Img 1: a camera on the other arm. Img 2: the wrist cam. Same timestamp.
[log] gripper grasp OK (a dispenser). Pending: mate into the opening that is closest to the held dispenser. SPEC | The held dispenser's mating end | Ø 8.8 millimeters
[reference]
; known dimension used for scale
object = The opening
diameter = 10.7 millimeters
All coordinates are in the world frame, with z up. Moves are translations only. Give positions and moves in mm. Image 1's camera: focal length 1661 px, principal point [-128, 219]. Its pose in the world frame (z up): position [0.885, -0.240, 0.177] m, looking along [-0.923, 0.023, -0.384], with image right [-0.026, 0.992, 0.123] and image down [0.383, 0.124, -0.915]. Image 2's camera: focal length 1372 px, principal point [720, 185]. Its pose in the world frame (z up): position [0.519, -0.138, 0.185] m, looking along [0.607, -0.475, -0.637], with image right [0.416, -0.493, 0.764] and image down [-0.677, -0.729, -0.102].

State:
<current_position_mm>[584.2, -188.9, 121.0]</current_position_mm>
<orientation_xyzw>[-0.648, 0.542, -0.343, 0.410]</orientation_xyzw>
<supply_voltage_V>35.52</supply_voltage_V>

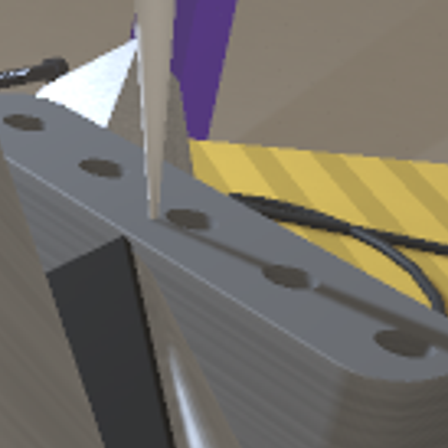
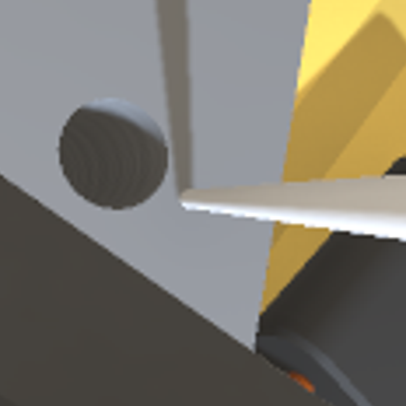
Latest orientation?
[-0.648, 0.542, -0.343, 0.410]
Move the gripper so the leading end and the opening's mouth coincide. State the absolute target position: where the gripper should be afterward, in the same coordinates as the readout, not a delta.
[582.1, -181.0, 120.7]
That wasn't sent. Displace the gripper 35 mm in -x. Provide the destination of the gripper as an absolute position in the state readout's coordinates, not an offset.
[549.2, -188.9, 121.0]
